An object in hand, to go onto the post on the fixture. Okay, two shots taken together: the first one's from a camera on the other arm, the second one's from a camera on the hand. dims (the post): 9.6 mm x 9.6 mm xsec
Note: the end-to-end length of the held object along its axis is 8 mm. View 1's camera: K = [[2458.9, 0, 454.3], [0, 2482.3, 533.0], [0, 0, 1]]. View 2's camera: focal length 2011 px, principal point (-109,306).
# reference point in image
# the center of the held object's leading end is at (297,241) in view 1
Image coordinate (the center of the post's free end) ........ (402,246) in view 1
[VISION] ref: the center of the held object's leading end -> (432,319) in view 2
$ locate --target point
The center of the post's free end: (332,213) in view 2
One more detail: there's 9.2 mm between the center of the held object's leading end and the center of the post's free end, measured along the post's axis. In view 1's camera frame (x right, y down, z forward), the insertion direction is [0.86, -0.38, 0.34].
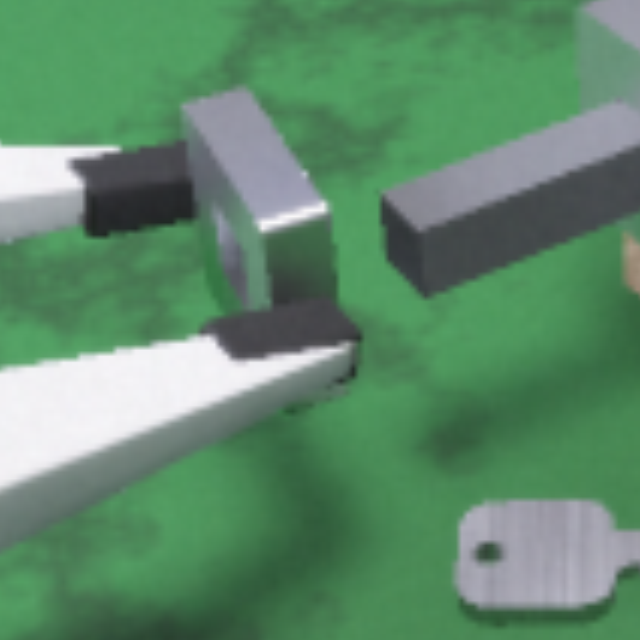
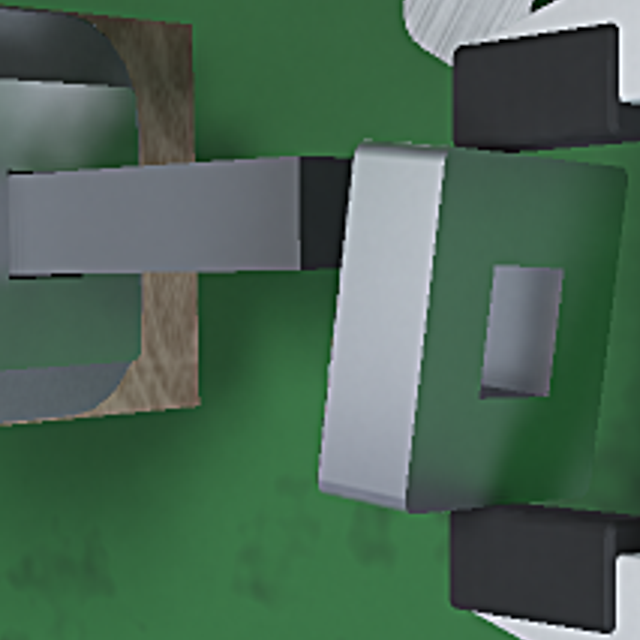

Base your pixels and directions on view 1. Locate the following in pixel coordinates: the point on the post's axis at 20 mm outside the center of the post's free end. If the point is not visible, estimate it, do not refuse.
(250,306)
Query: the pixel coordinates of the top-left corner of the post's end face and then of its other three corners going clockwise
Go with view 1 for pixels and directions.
(378,192), (419,231), (425,299), (385,260)
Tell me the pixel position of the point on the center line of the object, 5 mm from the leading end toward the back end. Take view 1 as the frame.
(258,252)
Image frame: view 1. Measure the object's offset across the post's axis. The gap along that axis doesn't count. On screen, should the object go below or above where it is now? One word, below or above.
below
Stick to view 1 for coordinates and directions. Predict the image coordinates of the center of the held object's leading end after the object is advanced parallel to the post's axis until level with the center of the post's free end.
(365,214)
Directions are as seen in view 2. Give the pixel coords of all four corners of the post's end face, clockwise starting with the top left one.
(298,155), (364,158), (366,268), (300,270)
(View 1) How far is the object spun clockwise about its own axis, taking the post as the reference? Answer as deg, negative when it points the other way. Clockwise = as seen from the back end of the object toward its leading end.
2
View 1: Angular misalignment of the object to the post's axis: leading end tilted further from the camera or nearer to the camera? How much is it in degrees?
Nearer, 6 degrees
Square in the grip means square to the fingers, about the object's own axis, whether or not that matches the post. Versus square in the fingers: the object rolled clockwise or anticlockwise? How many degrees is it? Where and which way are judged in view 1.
0 degrees
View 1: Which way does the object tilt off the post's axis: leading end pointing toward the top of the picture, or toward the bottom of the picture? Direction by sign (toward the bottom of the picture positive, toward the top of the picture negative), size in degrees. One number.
4
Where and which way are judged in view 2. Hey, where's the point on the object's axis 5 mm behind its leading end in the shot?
(485,327)
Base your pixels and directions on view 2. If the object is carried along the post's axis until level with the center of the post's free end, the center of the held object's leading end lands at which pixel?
(339,318)
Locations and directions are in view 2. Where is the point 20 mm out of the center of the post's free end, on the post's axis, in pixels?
(546,204)
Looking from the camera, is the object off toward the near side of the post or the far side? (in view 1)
Far side
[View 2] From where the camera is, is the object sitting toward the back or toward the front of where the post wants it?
back
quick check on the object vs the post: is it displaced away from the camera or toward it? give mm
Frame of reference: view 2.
away from the camera, 0.7 mm
